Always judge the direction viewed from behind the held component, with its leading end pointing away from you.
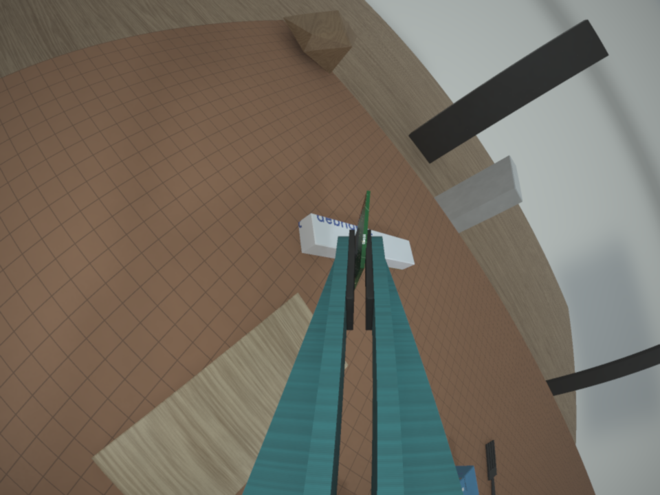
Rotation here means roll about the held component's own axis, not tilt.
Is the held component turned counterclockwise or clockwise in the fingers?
clockwise
